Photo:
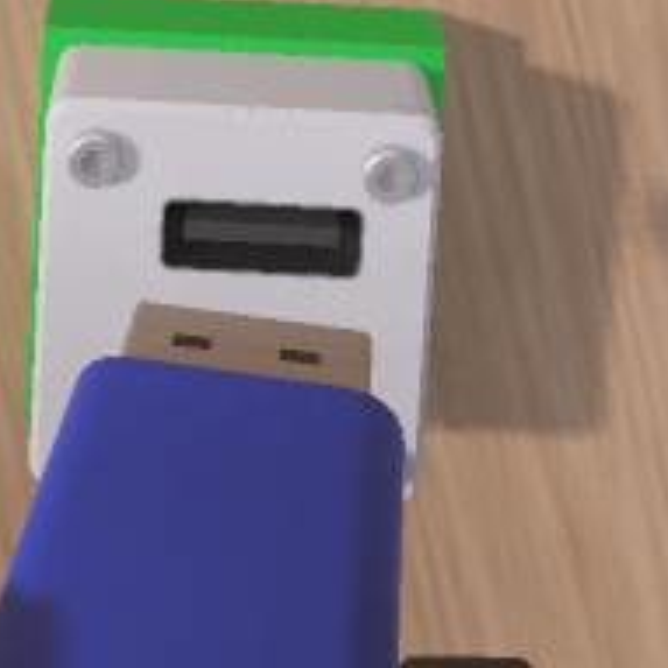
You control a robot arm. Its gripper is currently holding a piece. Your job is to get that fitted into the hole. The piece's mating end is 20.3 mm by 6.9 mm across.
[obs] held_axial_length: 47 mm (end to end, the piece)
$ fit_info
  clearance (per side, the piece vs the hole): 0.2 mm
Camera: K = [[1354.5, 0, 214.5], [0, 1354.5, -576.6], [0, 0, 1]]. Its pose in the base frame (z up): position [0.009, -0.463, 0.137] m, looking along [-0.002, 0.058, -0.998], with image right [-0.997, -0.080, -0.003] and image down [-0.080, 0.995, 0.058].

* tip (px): (251, 352)
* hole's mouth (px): (261, 238)
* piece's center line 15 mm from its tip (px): (224, 498)
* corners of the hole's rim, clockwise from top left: (164, 199), (362, 210), (358, 277), (161, 266)
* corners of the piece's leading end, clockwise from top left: (135, 298), (372, 330), (370, 409), (134, 374)
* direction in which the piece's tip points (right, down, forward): [0.16, -0.04, 0.99]
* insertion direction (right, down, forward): [0.00, -0.06, 1.00]
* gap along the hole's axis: 26.4 mm
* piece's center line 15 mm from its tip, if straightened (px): (256, 503)
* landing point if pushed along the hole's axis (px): (245, 165)
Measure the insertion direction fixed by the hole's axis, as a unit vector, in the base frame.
[0.00, 0.00, -1.00]
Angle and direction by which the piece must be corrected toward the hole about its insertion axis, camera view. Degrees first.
2° clockwise
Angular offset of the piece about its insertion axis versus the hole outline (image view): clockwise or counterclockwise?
counterclockwise
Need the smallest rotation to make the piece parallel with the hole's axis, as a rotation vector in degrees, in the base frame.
[0, -9, 0]
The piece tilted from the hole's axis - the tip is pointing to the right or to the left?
right
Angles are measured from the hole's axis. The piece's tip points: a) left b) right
b
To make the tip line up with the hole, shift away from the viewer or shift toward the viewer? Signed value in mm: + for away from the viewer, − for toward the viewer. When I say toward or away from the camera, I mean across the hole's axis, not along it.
+8.0
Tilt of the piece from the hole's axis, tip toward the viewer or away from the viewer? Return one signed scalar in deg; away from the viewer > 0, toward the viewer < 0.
+1
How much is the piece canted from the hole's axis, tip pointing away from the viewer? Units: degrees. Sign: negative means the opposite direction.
+1
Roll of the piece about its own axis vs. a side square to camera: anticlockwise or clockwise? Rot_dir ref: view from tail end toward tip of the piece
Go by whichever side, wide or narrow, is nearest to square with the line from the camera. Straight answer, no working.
anticlockwise
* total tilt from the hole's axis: 9°
